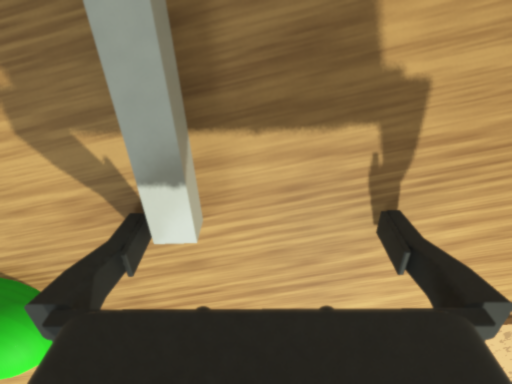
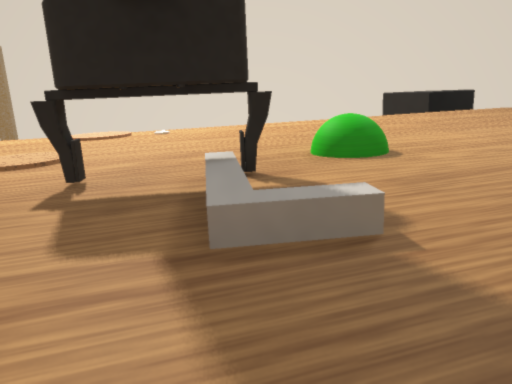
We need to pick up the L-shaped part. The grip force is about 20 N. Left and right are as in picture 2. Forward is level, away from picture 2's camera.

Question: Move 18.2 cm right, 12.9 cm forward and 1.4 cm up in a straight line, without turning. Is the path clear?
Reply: No.
